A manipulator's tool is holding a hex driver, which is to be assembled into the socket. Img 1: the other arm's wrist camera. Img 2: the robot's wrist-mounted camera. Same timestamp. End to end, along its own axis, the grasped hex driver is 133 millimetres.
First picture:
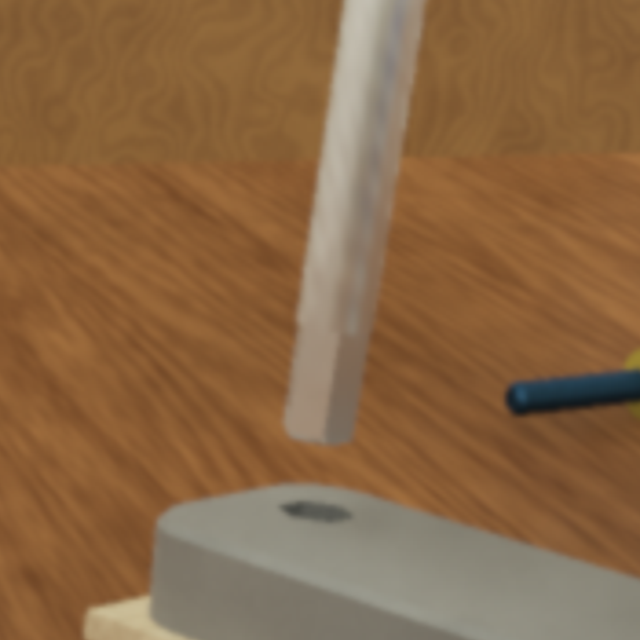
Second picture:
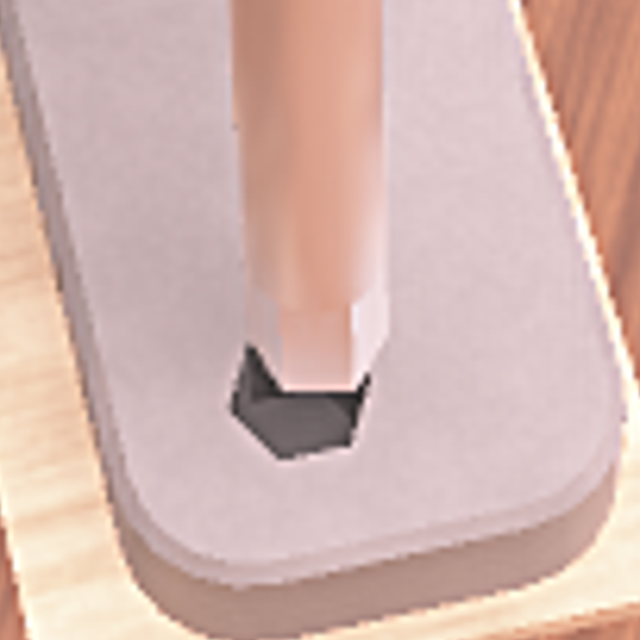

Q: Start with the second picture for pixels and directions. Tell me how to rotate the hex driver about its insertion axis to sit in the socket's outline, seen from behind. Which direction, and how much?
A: Counterclockwise, 13 degrees
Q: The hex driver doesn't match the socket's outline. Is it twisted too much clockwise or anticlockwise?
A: clockwise
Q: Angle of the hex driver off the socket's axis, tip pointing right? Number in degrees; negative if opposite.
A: 1
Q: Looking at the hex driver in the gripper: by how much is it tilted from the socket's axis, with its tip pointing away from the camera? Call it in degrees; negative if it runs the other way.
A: -3
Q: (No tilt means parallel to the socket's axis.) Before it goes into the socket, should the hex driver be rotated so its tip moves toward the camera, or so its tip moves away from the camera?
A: It should be rotated so its tip moves away from the camera.
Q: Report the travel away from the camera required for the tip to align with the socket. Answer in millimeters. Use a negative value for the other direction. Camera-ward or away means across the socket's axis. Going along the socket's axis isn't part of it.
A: 0.0
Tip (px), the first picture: (317, 435)
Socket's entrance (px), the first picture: (316, 511)
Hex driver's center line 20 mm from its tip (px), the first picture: (352, 209)
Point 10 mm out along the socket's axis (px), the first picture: (329, 401)
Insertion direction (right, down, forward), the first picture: [-0.09, 0.94, 0.33]
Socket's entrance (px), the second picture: (299, 393)
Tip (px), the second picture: (317, 339)
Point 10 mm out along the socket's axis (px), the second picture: (298, 313)
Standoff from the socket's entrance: 7.0 mm
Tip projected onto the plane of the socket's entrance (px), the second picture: (318, 394)
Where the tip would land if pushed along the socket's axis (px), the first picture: (308, 512)
